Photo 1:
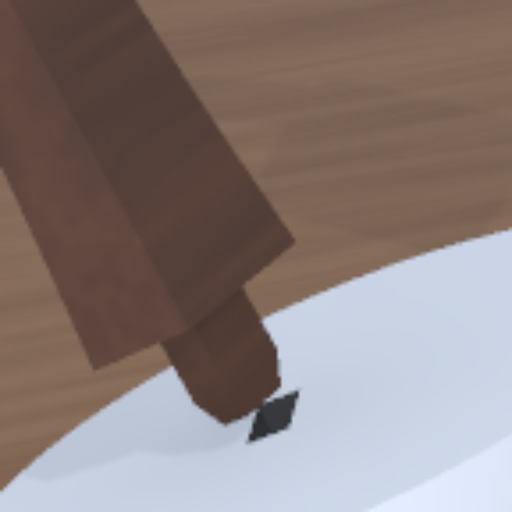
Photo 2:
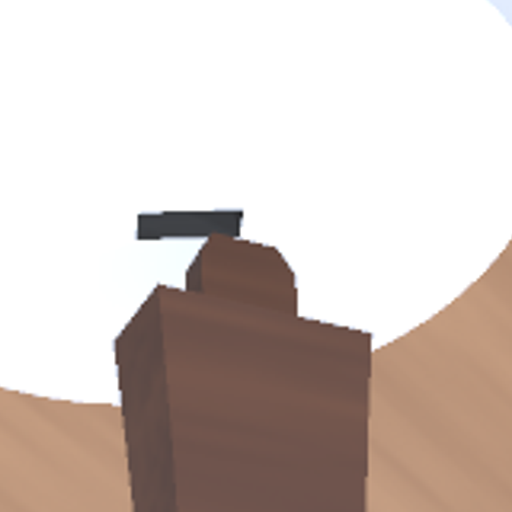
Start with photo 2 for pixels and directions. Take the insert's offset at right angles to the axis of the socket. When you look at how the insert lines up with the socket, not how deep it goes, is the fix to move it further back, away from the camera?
No
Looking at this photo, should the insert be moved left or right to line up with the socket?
It should be moved left.
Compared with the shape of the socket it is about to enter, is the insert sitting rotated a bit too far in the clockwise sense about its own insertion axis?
Yes
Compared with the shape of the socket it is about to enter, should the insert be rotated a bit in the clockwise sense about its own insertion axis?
No
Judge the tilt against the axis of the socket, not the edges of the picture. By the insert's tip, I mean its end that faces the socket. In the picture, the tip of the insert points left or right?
right
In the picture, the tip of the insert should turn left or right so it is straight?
left
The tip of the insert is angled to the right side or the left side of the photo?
It is angled to the right side.
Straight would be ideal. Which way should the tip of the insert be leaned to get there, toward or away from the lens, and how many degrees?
Away from the lens, 3°
